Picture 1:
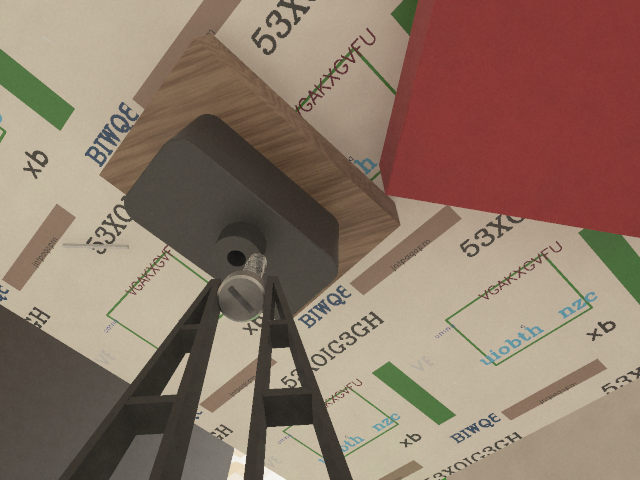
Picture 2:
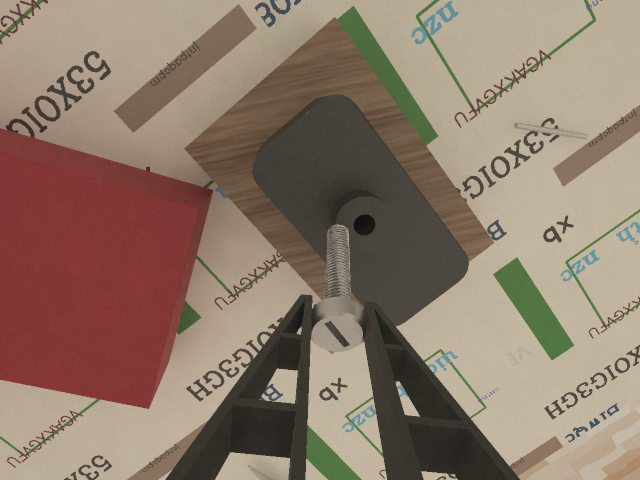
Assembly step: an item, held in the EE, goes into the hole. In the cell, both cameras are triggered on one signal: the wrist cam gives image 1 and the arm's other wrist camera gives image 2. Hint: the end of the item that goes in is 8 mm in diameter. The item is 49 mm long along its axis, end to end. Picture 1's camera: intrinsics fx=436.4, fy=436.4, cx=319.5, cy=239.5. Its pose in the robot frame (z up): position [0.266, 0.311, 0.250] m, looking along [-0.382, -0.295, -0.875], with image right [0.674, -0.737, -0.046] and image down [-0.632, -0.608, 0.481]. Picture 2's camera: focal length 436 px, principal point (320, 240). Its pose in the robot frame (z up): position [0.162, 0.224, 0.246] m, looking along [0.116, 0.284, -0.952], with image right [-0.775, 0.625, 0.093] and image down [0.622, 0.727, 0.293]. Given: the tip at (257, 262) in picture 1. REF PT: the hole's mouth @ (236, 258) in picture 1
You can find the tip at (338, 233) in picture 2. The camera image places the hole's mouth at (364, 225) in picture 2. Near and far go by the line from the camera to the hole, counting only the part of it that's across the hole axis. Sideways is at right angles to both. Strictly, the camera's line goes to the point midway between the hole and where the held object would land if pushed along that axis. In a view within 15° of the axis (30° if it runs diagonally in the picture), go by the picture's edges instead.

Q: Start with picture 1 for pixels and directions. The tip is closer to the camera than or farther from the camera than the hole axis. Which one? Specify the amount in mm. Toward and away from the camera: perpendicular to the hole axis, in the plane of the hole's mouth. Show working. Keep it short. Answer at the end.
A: Picture 1: tip at (257, 262), hole at (236, 258)
Picture 2: tip at (338, 233), hole at (364, 225)
Let g be the gap along the axis, d the offset away from picture 1's camera, and s the offset to the right in picture 1
s ≈ 8.9 mm
In picture 1 it looks -1.9 mm out along the axis: 0.56 g + 0.83 d - 0.03 s = -1.9
In picture 2 it looks -9.3 mm across the axis (right is positive): 0.92 d - 0.4 s = -9.3
Solving: g = 6.3 mm, d = -6.2 mm
Final answer: 6.2 mm closer
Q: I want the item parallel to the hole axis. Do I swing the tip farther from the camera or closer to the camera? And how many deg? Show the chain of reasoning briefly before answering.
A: If it were straight, the item would be seen about 33° from end-on
It's seen about 15° from end-on
Its back end leans 33 - 15 = 18° closer to the camera, so its tip points farther from the camera
Final answer: 18° closer
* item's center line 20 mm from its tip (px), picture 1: (252, 274)
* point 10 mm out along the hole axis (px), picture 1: (231, 271)
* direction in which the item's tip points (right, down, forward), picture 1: [-0.04, -0.18, 0.98]
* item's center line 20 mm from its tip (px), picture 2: (337, 267)
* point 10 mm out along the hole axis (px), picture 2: (369, 232)
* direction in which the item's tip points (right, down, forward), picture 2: [0.04, -0.56, 0.83]
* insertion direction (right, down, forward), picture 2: [-0.09, -0.29, 0.95]
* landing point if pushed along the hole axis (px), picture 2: (335, 228)
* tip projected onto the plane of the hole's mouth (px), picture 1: (260, 254)
